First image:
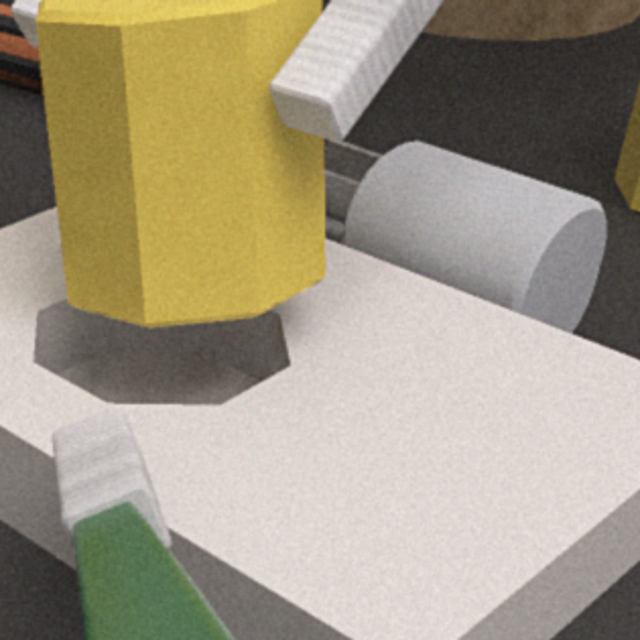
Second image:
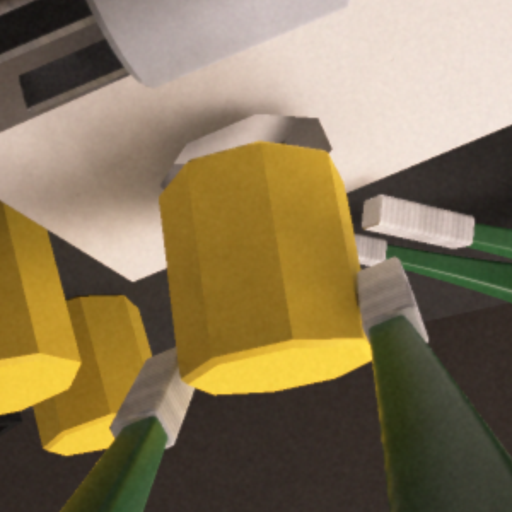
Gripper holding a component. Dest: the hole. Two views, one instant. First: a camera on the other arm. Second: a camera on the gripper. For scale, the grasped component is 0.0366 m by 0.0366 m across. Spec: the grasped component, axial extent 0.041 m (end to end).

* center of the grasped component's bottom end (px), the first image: (192, 279)
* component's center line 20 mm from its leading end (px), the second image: (266, 272)
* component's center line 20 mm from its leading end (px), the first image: (183, 144)
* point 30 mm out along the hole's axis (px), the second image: (291, 286)
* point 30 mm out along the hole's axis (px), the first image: (169, 143)

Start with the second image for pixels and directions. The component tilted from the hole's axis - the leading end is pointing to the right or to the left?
right

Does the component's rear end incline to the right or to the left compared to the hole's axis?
left
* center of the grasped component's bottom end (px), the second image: (252, 184)
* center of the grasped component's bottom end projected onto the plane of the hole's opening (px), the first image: (189, 324)
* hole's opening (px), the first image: (159, 337)

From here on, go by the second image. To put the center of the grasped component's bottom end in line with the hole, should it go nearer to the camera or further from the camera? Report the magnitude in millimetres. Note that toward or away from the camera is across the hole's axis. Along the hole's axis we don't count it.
6.1 mm further

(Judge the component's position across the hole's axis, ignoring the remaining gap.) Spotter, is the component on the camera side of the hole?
Yes
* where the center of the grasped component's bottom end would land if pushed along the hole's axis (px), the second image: (242, 154)
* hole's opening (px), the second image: (249, 166)

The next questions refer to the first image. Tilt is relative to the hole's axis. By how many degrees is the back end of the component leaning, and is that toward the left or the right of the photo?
7°, toward the left.

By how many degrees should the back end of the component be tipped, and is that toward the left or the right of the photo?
7°, toward the right.
